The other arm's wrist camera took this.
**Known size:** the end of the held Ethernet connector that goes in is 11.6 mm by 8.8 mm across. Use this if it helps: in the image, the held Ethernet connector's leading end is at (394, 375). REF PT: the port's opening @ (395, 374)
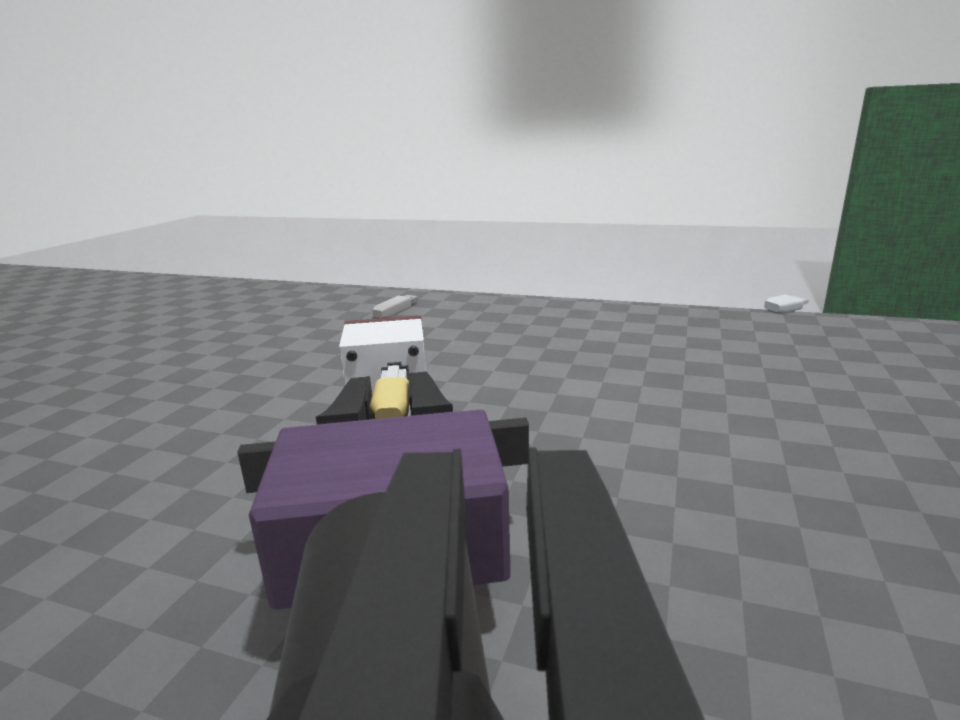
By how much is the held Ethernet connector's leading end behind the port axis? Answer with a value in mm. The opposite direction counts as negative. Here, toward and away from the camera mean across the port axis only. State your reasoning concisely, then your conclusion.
Tip at (394, 375), port at (395, 374)
Gap along the axis ≈ 10.7 mm
Pushed straight in, it lands at (394, 367)
Its miss has a component of 6.7 px toward the viewer
Scale that way ≈ 1.8 px/mm
Offset = 6.7 / 1.8 = 3.7 mm
So: -3.7
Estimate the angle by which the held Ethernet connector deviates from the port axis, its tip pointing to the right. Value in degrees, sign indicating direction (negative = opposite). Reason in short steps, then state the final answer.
Tip at (394, 375)
30 mm back along its center line: (390, 401)
If it were straight, that would be at (394, 402)
The difference has a component of 4.0 px to the left
At about 2.26 px/mm, that's 4.0 / 2.26 = 1.8 mm
Its tail end leans asin(1.8 / 30) = 3° that way, so its tip points to the right
So: 3
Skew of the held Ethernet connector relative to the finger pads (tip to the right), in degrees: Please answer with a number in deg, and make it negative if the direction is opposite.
3
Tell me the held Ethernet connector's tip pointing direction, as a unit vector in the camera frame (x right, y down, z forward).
[-0.07, -0.35, 0.93]
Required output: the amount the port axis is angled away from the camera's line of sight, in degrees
23
